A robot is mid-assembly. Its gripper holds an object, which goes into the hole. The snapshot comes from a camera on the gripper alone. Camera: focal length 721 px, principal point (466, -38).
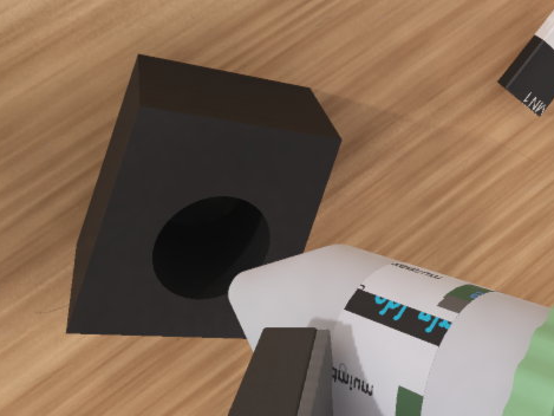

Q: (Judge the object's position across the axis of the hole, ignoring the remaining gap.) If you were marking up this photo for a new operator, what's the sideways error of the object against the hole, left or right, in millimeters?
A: Right, 4.5 mm

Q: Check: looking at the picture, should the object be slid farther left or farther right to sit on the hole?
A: Farther left

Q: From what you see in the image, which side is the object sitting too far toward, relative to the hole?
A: The right

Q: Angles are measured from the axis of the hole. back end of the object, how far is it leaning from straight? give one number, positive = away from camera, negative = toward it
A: -7.2°

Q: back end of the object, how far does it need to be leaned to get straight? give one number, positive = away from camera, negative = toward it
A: +7.2°

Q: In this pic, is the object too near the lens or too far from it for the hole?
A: Too near

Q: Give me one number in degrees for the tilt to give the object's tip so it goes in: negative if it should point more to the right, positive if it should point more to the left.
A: -29.5°

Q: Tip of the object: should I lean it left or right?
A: Right.
